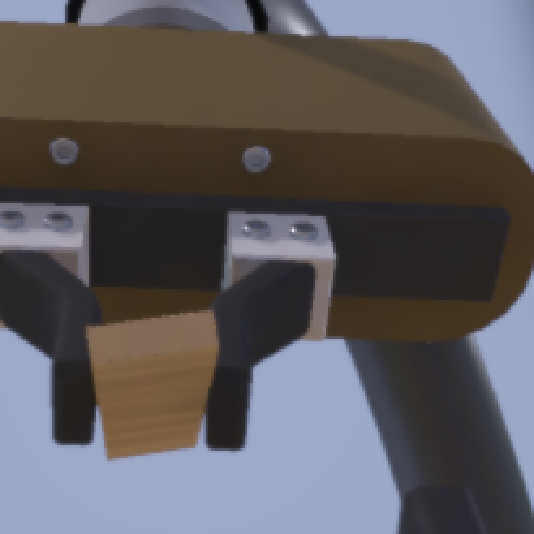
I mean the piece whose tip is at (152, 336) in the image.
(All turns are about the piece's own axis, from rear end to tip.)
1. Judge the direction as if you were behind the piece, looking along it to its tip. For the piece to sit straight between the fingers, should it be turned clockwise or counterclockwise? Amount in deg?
counterclockwise, 11 deg
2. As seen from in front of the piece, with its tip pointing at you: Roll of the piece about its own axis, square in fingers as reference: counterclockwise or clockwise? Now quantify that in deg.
counterclockwise, 11 deg
